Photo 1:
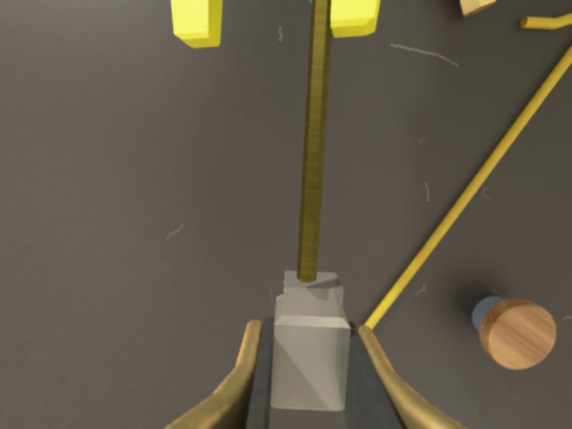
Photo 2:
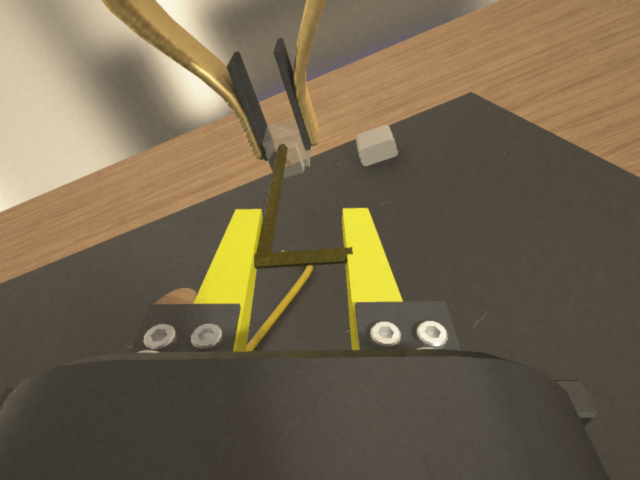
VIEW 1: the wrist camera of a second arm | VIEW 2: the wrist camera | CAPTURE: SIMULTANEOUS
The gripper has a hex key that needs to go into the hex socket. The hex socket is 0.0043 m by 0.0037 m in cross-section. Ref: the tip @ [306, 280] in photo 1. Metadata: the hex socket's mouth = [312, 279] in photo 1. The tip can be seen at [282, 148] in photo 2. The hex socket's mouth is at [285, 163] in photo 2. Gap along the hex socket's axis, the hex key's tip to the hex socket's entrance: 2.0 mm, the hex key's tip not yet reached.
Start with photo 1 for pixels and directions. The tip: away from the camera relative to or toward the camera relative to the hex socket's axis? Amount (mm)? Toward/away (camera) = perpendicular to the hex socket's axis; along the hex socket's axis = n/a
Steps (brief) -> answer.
Photo 1: tip at [306, 280], hex socket at [312, 279]
Photo 2: tip at [282, 148], hex socket at [285, 163]
Let g be the gap along the axis, d the offset away from photo 1's camera, and s the offset to the right in photo 1
s ≈ -1.0 mm
In photo 1 it looks -0.2 mm out along the axis: 0.95 g + 0.31 d = -0.2
In photo 2 it looks -4.9 mm out along the axis: 0.46 g + 0.82 d + 0.33 s = -4.9
Solving: g = 2.0 mm, d = -6.7 mm
So: toward, 6.7 mm

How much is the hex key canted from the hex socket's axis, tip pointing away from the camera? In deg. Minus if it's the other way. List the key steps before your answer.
Tip at [306, 280]
30 mm back along its center line: [316, 105]
If it were straight, that would be at [316, 105]
The difference has a component of 0.0 px away from the camera
At about 1.12 px/mm, that's 0.0 / 1.12 = 0.0 mm
Its rear end leans asin(0.0 / 30) = 0° that way
So: 0

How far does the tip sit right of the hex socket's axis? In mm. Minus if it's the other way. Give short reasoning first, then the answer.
Tip at [306, 280], hex socket at [312, 279]
Gap along the axis ≈ 2.0 mm
Pushed straight in, it lands at [305, 290]
Its miss has a component of 5.5 px left
Scale that way ≈ 5.36 px/mm
Offset = 5.5 / 5.36 = 1.0 mm
So: -1.0

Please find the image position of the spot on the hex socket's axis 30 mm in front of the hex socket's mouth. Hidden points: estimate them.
[321, 123]

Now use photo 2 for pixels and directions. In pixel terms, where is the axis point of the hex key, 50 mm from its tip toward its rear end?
[266, 238]

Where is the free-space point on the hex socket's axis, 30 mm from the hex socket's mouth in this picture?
[277, 211]

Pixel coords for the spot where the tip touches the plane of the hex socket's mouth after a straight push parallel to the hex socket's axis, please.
[283, 145]
